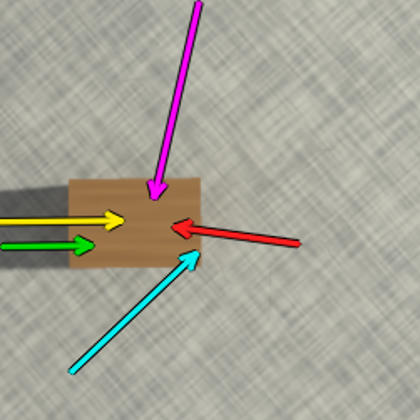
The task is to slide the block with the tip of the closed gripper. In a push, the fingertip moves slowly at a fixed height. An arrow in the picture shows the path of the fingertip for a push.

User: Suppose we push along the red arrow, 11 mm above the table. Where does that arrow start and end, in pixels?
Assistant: From (297, 243) to (175, 227)

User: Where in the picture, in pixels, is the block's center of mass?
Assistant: (132, 221)

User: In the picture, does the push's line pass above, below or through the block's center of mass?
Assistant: Through it

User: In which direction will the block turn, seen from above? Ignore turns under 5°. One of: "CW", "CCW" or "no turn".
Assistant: no turn
